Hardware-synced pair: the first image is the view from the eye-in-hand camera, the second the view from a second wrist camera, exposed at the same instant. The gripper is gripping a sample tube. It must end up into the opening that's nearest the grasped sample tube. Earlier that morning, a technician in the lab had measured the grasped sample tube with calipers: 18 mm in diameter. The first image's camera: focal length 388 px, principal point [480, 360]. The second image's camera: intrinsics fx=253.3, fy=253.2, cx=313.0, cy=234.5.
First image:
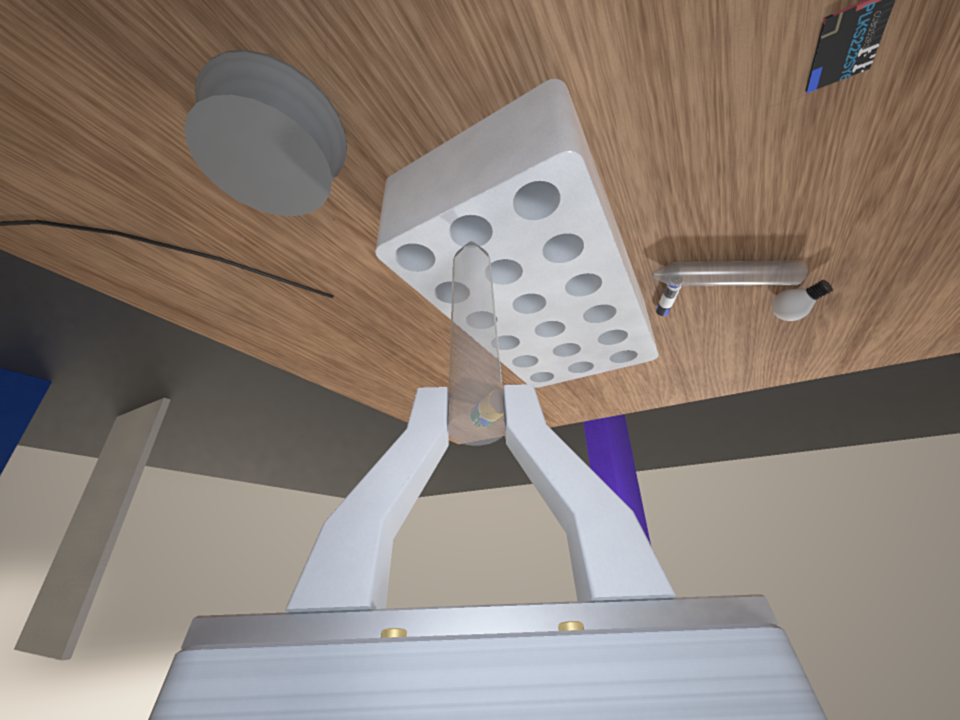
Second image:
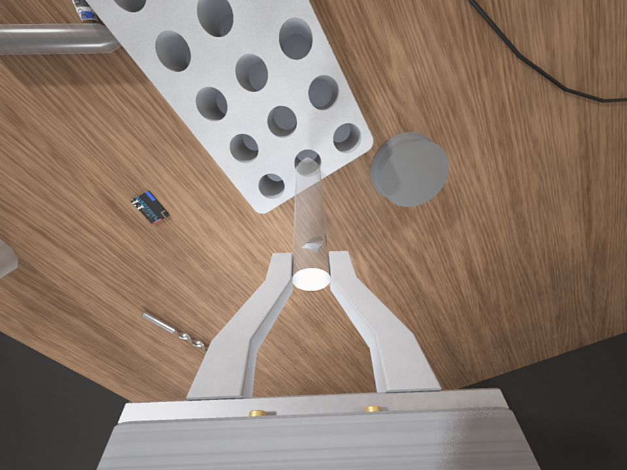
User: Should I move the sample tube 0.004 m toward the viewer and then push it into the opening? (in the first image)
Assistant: Not yet. Swing the sample tube's rear end 16° away from the viewer, pivoting on its leading end. Then make that move, and guide it straight in.
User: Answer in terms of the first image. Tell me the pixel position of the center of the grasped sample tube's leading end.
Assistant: [471, 245]
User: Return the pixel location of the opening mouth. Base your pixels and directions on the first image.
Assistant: [470, 232]
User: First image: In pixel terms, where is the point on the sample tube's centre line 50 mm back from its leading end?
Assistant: [473, 306]
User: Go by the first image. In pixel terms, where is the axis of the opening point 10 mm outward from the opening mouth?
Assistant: [471, 247]
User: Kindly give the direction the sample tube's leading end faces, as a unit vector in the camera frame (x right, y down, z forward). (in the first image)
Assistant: [-0.03, -0.72, 0.70]
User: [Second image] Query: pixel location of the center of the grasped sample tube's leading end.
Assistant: [307, 159]
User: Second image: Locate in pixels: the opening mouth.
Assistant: [307, 163]
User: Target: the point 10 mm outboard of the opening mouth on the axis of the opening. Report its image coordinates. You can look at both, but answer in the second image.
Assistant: [308, 166]
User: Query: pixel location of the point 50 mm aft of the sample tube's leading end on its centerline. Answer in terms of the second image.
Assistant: [309, 199]
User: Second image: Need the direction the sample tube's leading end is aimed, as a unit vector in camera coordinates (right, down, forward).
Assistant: [-0.03, -0.72, 0.70]
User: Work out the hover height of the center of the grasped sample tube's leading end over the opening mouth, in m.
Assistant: 0.005 m
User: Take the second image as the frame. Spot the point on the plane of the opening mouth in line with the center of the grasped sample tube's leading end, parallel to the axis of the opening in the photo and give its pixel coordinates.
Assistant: [307, 158]
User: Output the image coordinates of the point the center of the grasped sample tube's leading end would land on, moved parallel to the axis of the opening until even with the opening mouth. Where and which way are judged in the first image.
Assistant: [471, 238]
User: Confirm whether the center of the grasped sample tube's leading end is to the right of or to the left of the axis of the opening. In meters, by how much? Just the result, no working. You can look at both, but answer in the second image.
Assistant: 0.000 m
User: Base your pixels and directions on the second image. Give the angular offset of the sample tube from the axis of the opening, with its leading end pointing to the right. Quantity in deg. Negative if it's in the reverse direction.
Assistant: 1
